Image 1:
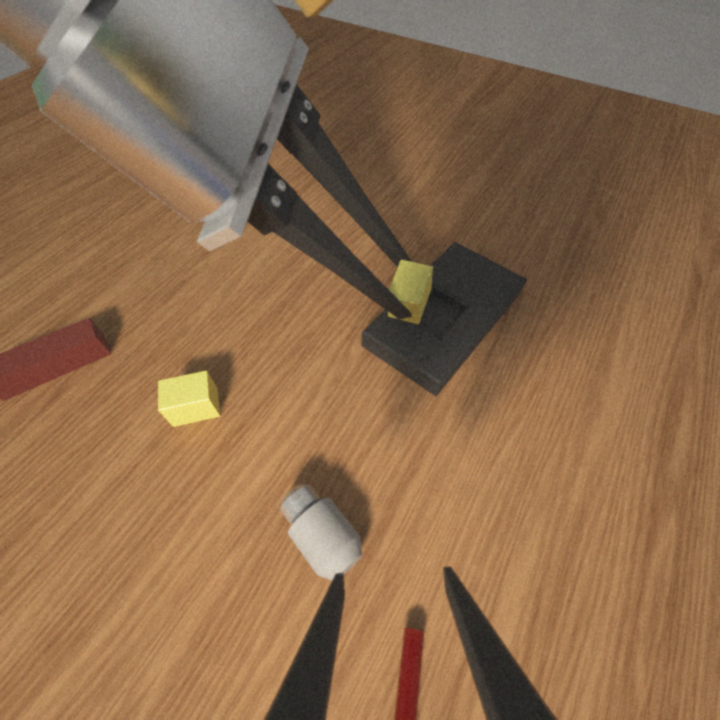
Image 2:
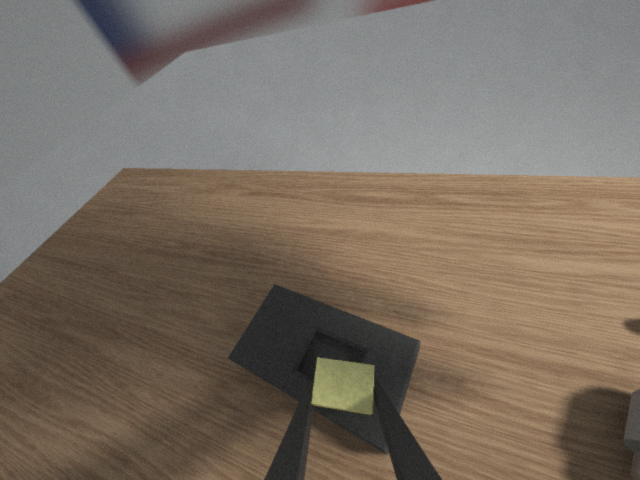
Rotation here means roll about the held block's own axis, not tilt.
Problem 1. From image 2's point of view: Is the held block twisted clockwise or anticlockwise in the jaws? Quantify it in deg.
clockwise, 11°
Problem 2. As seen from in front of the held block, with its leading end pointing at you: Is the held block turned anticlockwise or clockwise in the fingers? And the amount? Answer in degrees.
anticlockwise, 11°
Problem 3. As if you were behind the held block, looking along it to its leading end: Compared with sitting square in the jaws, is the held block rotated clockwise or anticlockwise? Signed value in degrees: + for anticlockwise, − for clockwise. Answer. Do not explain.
-11
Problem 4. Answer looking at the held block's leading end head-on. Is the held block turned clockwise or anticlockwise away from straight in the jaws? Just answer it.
anticlockwise
